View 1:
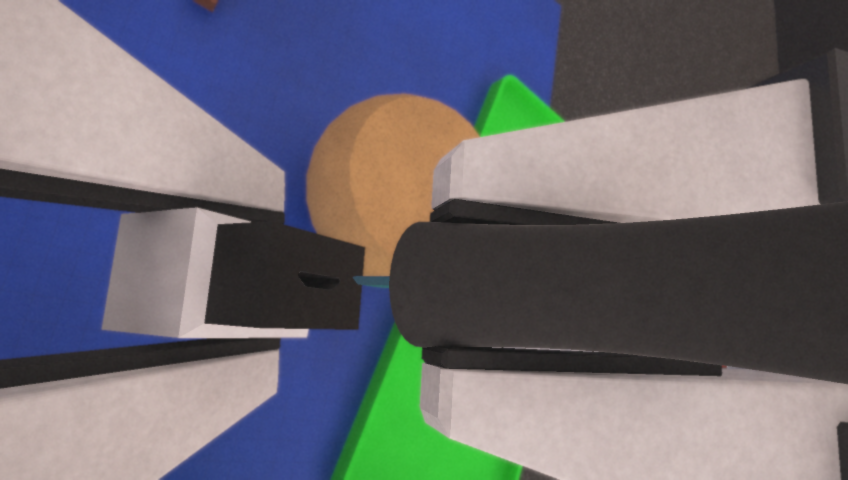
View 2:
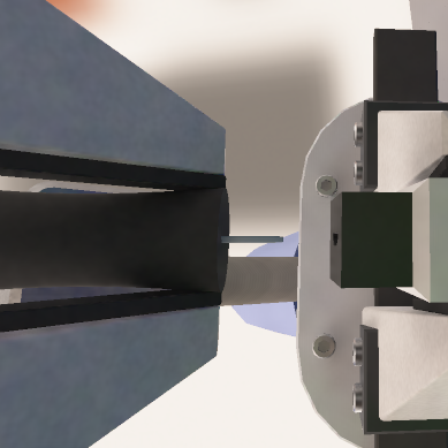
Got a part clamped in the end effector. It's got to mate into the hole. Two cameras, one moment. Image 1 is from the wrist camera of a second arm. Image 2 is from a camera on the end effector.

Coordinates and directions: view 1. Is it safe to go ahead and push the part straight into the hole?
Yes. It's lined up and straight, so guide it straight in.
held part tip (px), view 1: (367,282)
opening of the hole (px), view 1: (320,281)
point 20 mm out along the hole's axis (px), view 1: (495,285)
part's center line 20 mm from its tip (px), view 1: (565,286)
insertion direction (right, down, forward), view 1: [-0.88, 0.03, 0.47]
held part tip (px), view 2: (283,239)
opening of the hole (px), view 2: (335,239)
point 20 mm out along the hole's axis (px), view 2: (157,239)
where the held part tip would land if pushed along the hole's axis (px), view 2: (335,239)
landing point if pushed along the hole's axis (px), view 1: (320,281)

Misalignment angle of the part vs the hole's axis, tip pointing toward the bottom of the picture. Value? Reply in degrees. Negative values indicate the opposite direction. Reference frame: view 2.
0
